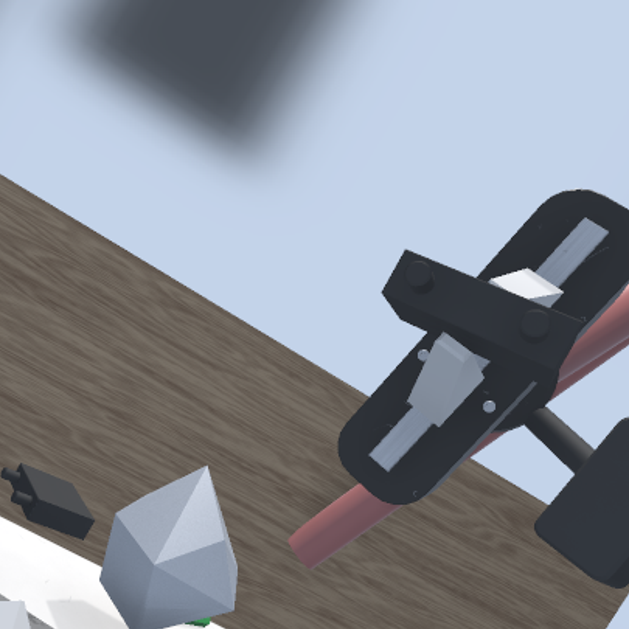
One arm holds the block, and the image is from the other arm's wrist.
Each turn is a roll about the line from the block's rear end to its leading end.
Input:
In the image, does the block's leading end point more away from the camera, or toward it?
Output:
toward

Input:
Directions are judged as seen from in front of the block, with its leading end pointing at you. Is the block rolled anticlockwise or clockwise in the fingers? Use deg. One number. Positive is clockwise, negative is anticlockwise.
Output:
-12

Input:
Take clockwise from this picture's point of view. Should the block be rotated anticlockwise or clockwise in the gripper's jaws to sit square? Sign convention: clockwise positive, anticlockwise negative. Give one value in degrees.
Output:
12
